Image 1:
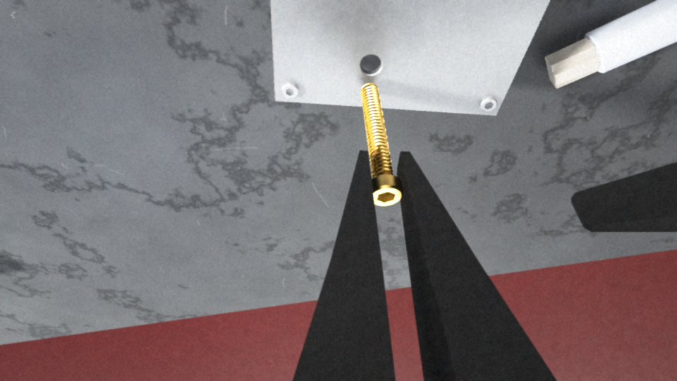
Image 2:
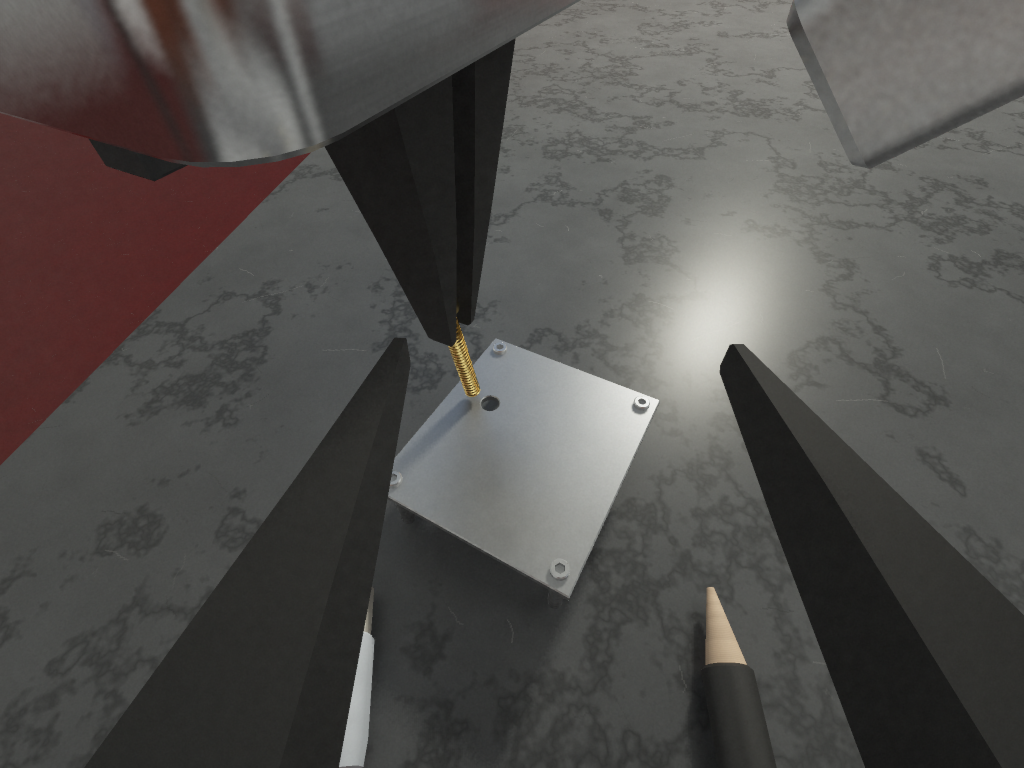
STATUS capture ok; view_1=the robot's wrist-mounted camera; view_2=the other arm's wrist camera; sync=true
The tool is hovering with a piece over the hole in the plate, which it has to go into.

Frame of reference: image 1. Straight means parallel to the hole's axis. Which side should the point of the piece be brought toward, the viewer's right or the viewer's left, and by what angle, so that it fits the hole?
The viewer's right, 2°
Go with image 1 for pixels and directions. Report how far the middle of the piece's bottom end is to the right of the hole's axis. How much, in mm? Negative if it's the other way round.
-1
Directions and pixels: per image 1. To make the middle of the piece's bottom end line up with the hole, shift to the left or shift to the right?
right
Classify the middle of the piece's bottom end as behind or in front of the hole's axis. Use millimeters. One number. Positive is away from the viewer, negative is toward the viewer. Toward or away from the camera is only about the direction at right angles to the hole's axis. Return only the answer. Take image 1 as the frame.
+7
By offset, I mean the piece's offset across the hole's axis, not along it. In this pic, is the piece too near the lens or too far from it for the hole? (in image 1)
Too far
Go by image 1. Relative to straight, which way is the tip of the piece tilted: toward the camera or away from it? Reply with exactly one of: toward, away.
toward
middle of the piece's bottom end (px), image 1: (369, 89)
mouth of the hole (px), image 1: (370, 65)
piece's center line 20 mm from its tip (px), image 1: (376, 133)
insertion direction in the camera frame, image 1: [0.00, -0.72, 0.69]
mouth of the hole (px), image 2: (490, 403)
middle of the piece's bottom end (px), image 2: (472, 391)
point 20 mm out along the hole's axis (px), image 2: (486, 366)
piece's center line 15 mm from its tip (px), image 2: (463, 363)
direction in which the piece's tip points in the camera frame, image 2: [0.16, 0.66, 0.74]
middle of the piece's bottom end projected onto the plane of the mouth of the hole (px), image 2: (473, 396)
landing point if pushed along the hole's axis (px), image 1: (368, 84)
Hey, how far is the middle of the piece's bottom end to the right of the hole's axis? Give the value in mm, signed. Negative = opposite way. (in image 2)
-6
